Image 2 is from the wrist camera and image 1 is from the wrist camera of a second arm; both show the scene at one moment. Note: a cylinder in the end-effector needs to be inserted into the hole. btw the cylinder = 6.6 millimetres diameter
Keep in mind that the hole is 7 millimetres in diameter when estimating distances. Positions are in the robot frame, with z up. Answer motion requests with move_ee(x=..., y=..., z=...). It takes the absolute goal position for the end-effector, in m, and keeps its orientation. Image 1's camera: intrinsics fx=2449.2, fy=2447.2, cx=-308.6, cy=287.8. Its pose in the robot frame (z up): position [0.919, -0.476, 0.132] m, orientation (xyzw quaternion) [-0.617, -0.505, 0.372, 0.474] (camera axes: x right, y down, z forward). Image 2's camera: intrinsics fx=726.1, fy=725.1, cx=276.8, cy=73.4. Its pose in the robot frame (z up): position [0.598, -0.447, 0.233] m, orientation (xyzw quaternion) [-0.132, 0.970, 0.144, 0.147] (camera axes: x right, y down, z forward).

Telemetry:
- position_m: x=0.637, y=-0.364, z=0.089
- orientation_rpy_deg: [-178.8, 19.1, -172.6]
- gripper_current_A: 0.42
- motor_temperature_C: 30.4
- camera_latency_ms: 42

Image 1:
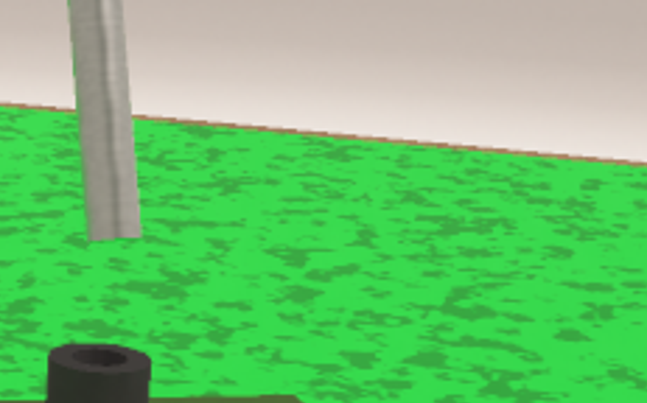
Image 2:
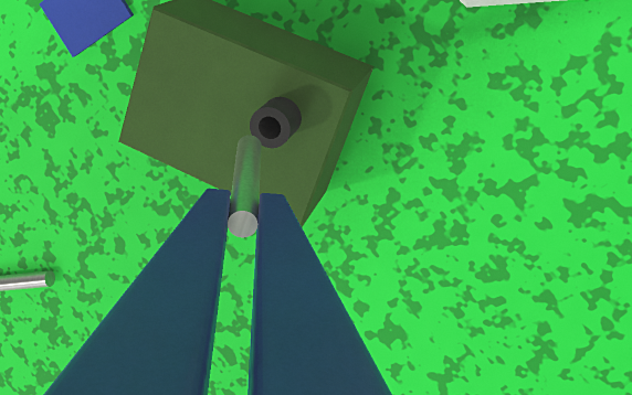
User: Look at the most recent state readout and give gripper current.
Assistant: 0.42 A
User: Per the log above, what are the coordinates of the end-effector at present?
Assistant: x=0.637, y=-0.364, z=0.089
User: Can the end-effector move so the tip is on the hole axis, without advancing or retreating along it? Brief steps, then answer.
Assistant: Now at x=0.637, y=-0.364, z=0.089
Move by x=0.000, y=-0.001, z=0.000
x: 0.637 + 0.000 = 0.637
y: -0.364 - 0.001 = -0.365
z: 0.089 + 0.000 = 0.089
Answer: move_ee(x=0.637, y=-0.365, z=0.089)
